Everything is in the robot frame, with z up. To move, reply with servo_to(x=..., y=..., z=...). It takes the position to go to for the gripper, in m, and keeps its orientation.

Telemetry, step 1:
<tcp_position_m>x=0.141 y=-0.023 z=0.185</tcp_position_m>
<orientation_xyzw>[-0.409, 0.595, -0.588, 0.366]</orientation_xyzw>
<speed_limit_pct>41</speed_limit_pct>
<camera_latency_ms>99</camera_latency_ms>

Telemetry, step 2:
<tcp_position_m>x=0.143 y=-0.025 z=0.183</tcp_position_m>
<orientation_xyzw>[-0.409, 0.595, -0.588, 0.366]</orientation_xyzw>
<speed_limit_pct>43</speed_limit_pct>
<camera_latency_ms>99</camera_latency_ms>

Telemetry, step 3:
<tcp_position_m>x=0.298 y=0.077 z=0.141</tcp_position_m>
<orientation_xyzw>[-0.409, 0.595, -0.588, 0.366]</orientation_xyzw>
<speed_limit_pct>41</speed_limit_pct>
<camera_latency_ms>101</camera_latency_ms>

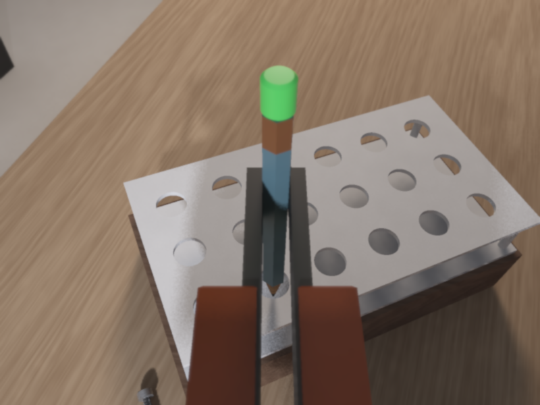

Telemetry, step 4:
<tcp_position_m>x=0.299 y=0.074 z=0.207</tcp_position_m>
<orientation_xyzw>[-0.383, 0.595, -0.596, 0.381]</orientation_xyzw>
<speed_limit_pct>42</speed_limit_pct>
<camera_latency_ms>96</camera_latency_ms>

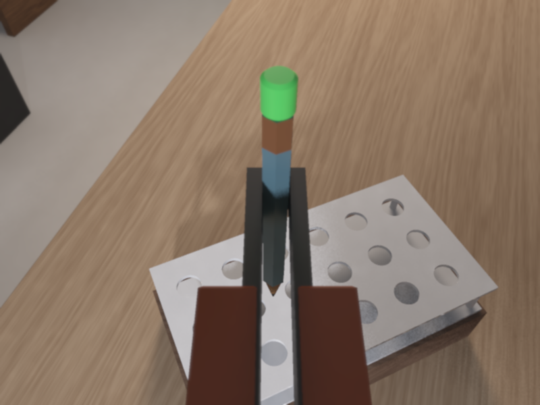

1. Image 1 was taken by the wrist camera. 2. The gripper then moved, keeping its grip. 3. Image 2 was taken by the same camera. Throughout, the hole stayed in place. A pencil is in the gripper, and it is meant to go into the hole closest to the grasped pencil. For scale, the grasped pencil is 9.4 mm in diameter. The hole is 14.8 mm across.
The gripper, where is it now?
x=0.299 y=0.074 z=0.207
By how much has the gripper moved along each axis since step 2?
x=0.156 y=0.099 z=0.024
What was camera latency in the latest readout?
96 ms
